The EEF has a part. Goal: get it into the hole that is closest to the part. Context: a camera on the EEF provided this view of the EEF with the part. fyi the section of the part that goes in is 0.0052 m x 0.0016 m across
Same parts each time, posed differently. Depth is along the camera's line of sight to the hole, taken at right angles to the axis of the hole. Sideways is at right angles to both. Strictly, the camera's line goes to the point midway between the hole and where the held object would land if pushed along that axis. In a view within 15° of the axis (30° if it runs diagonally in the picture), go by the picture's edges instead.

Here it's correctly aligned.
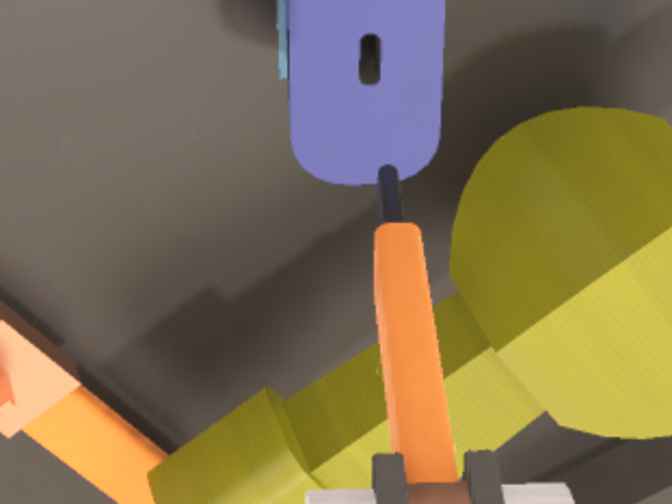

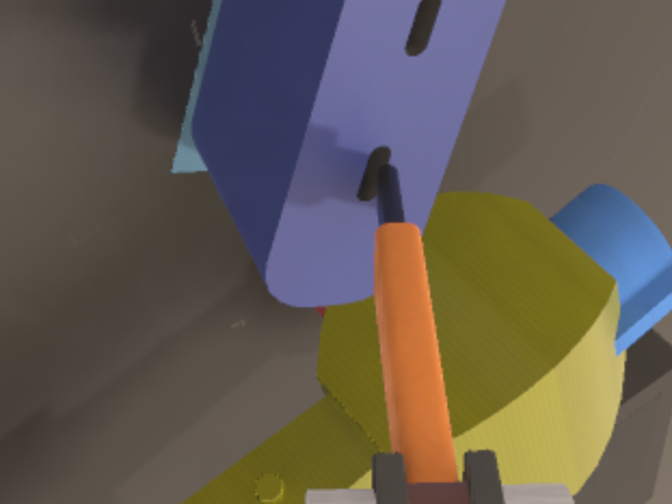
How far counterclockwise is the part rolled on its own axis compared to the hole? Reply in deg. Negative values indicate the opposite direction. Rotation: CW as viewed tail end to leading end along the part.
14

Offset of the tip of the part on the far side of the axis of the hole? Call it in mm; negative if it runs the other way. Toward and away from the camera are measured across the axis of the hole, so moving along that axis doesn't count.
1.8

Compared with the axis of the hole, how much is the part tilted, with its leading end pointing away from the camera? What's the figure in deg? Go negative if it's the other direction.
13

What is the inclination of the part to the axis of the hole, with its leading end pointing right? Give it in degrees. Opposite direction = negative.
15
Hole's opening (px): (374, 174)
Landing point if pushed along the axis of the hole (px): (384, 185)
